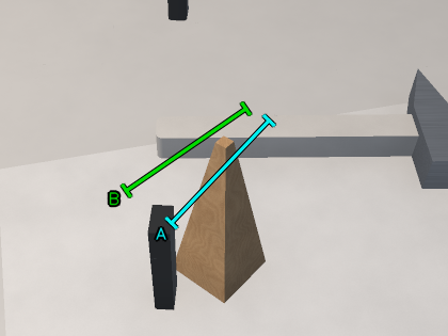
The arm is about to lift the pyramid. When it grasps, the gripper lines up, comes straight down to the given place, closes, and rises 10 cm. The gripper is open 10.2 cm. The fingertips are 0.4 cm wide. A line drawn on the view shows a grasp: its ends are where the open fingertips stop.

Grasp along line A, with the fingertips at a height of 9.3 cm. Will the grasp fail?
No.
